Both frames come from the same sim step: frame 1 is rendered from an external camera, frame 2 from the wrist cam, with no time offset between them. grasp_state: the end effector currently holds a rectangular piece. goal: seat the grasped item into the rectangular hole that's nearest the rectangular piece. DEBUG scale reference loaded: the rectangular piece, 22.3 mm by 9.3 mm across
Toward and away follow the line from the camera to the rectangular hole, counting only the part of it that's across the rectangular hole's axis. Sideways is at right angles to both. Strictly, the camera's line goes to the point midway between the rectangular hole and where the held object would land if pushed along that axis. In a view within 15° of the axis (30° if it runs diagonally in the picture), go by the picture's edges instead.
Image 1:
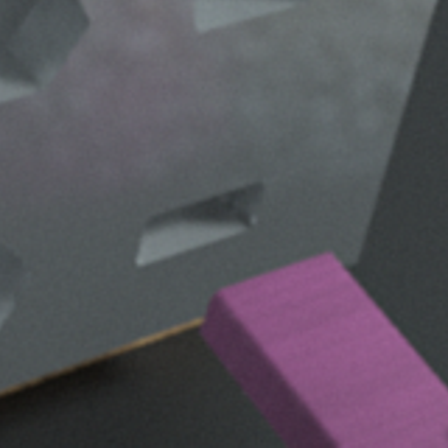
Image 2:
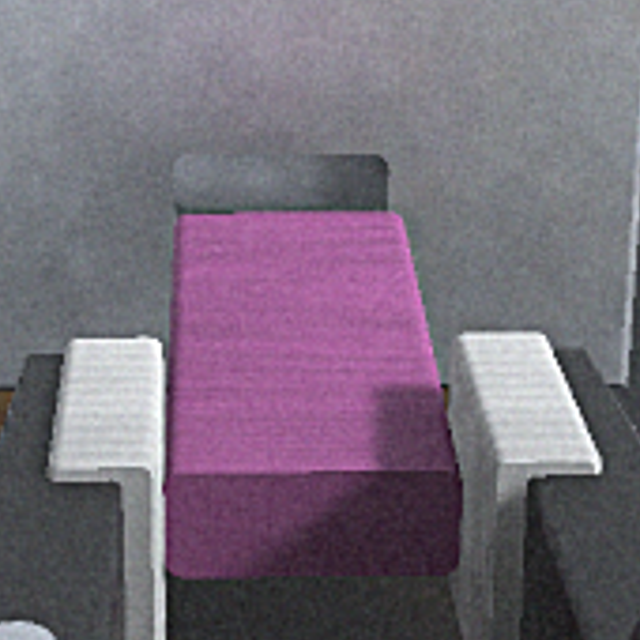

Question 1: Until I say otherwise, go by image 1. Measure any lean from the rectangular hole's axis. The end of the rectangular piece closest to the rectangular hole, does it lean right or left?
It leans right.
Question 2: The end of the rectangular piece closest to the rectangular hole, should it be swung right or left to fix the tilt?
It should be swung left.
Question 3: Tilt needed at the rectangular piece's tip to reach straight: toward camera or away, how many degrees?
Away, 3°
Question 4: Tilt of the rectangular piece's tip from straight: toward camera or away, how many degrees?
Toward, 3°
